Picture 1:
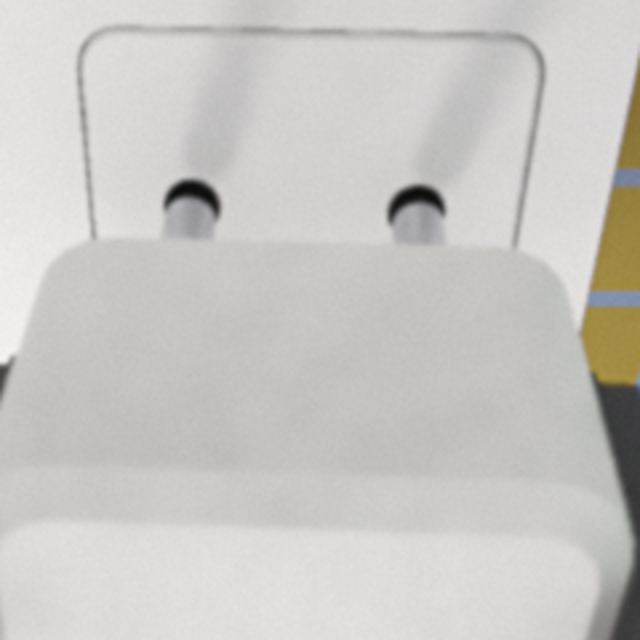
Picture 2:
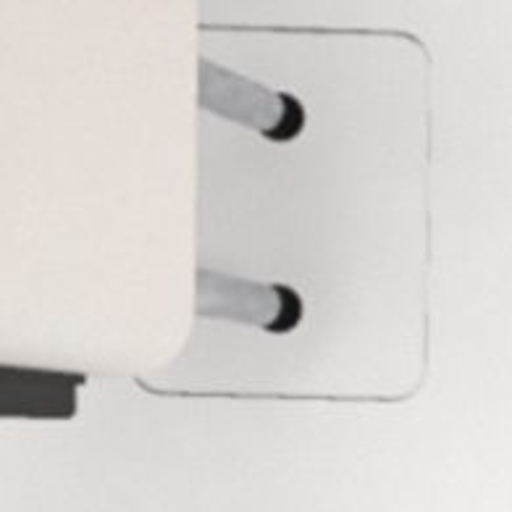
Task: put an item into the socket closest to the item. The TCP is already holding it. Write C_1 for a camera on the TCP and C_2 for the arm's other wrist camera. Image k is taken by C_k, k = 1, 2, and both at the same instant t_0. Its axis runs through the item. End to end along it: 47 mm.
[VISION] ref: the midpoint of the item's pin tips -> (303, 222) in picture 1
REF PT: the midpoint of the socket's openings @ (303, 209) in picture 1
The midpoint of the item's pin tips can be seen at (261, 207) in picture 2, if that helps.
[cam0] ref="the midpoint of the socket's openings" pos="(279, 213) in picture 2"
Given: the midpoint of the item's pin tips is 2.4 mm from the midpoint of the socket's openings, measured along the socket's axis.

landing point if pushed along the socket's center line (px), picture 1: (304, 209)
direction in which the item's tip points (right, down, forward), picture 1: [0.05, -0.69, 0.72]
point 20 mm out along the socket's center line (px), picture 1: (298, 337)
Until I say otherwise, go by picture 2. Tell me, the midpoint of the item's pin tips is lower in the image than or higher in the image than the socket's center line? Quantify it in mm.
0 mm
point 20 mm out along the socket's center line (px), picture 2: (109, 159)
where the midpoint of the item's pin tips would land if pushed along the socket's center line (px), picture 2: (279, 212)
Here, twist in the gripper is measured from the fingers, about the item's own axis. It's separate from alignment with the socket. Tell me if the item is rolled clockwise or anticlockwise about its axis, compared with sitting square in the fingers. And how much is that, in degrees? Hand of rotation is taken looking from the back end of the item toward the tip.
0°
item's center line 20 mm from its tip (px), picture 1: (299, 356)
